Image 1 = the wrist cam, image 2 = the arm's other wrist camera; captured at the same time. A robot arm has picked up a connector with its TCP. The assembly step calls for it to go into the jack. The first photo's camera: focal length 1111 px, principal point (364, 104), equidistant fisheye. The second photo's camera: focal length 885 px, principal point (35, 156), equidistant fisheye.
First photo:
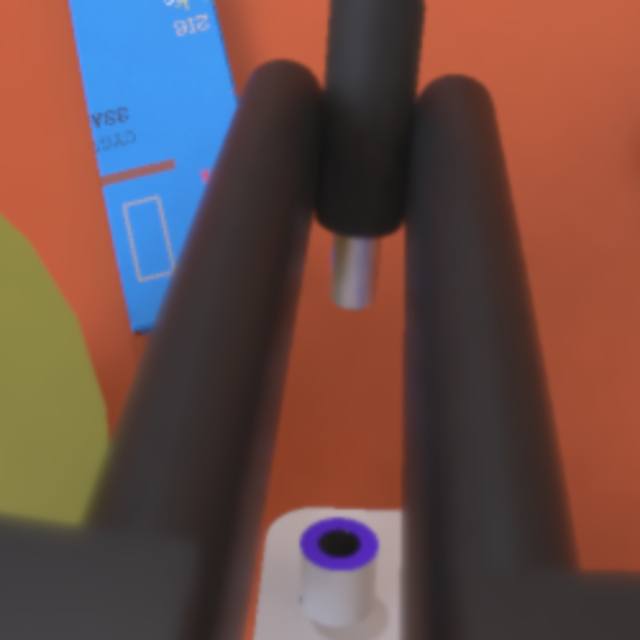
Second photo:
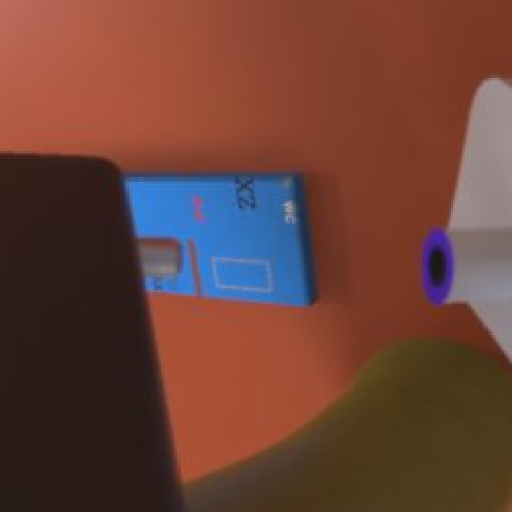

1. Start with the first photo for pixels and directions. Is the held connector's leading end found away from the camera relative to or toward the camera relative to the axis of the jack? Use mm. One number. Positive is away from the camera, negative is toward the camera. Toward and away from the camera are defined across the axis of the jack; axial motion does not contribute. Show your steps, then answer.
The first photo: tip at (351, 301), jack at (339, 543)
The second photo: tip at (179, 258), jack at (437, 266)
Let g be the gap along the axis, d the offset away from the first photo's camera, and s the offset to the right in the first photo
s ≈ 0.3 mm
In the first photo it looks 28.0 mm out along the axis: 0.72 g + 0.69 d = 28.0
In the second photo it looks -1.6 mm across the axis (down is positive): -0.5 d - 0.87 s = -1.6
Solving: g = 36.3 mm, d = 2.7 mm
Answer: +2.7

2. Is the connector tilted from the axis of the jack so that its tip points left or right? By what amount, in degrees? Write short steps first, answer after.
Tip at (351, 301)
30 mm back along its center line: (373, 56)
If it were straight, that would be at (362, 56)
The difference has a component of 10.7 px right
At about 9.54 px/mm, that's 10.7 / 9.54 = 1.1 mm
Its back end leans asin(1.1 / 30) = 2° that way, so its tip points left
Answer: left, 2°
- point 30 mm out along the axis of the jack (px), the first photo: (347, 359)
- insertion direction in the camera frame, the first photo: [-0.04, 0.93, 0.36]
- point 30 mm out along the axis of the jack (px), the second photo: (229, 270)
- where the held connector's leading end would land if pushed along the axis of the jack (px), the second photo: (430, 254)
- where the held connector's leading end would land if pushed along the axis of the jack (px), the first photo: (342, 529)
